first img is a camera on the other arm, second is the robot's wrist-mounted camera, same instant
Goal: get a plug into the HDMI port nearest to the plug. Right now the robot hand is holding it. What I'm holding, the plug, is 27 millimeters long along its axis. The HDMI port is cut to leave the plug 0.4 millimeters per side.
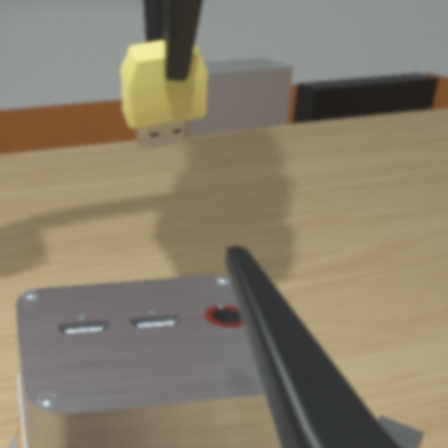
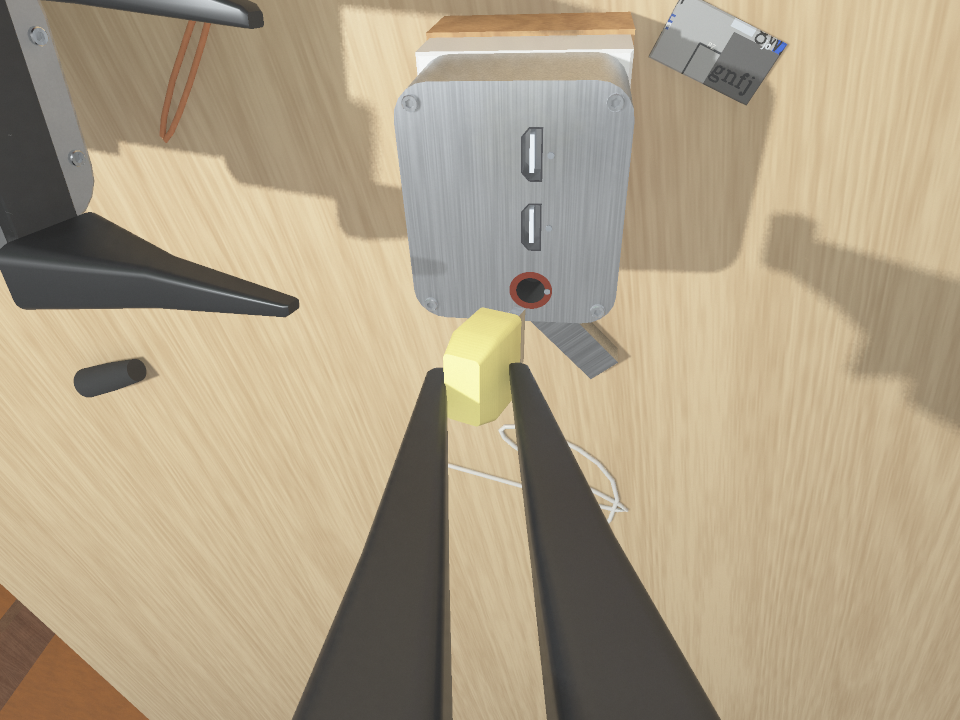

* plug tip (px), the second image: (516, 333)
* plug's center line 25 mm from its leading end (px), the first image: (163, 57)
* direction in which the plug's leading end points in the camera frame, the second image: [0.45, -0.46, 0.77]
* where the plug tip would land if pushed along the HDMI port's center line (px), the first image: (155, 320)
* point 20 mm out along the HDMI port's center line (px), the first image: (158, 263)
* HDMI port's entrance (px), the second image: (531, 227)
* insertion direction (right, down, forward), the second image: [0.14, -0.60, 0.78]
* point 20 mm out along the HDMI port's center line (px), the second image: (525, 258)
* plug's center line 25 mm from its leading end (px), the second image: (467, 385)
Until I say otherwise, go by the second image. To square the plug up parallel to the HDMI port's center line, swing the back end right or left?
right
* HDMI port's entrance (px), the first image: (156, 321)
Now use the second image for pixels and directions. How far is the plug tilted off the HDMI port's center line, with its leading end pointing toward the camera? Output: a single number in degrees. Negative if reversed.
-4.1
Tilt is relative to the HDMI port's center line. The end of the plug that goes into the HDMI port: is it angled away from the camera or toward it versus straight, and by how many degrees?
Away from the camera, 4.1°
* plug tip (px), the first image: (163, 141)
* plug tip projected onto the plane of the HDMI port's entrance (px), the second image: (533, 227)
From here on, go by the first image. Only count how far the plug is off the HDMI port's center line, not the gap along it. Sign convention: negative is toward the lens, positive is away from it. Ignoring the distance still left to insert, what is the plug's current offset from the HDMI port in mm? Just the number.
0.8
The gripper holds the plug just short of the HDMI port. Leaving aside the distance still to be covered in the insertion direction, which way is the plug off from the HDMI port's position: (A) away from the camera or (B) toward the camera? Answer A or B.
A
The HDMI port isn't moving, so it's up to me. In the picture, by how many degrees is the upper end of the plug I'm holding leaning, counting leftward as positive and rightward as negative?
1.7°
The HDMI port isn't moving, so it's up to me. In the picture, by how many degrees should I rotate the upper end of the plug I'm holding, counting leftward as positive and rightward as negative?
-1.7°
